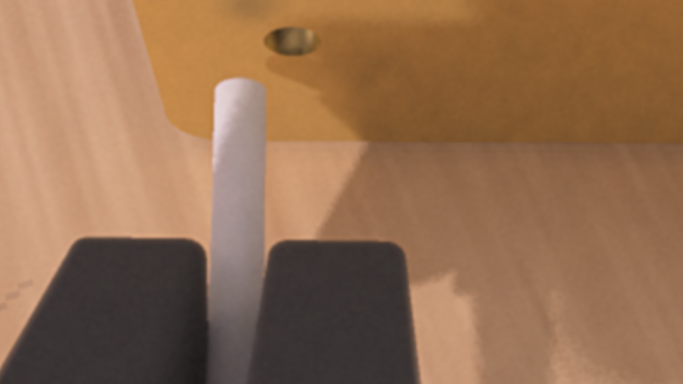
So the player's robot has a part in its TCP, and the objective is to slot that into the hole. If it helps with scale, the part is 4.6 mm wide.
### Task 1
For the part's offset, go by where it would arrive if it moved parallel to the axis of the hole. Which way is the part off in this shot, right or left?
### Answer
It's off to the left.
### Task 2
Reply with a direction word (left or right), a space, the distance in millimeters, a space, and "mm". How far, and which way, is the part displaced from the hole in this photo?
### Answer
left 5 mm
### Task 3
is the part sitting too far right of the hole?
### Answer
no
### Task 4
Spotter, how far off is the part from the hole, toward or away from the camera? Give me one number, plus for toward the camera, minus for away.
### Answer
-1 mm
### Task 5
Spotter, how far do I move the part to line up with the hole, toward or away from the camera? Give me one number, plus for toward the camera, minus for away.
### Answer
+1 mm
